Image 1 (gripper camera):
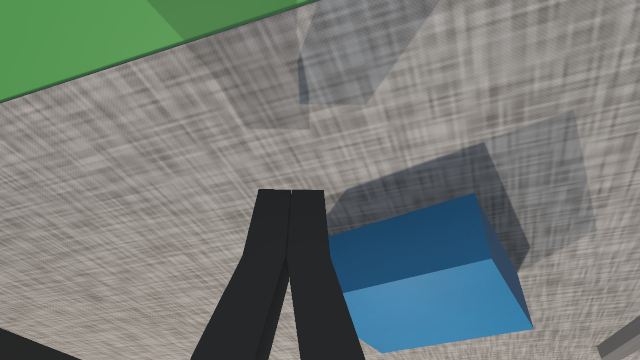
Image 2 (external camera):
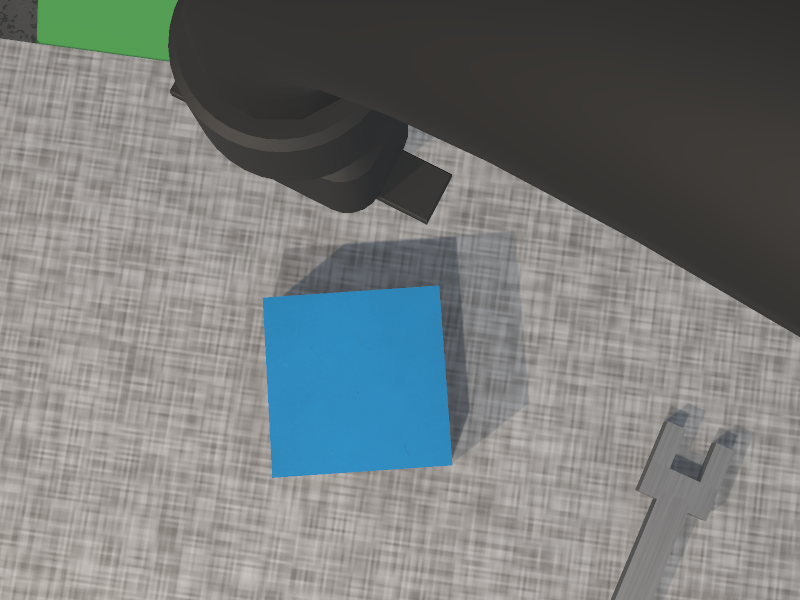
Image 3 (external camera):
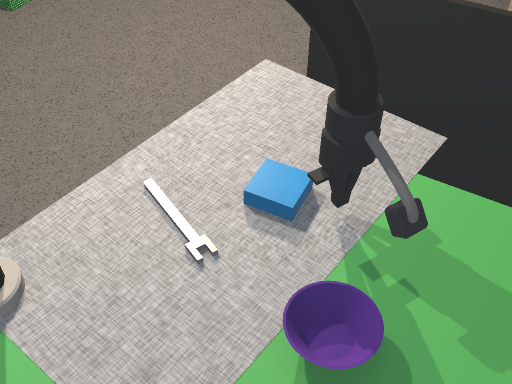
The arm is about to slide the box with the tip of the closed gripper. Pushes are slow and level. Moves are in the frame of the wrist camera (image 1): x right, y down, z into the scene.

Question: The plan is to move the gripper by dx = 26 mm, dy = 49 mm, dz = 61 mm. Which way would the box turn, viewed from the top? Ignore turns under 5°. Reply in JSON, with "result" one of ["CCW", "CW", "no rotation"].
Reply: {"result": "CCW"}

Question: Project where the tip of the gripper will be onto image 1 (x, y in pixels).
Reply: (356, 303)

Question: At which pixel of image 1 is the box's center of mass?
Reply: (420, 286)

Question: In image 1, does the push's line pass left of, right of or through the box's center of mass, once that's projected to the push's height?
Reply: Left of it

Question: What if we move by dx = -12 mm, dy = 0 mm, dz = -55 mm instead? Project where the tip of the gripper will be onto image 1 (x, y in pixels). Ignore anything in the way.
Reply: (212, 221)
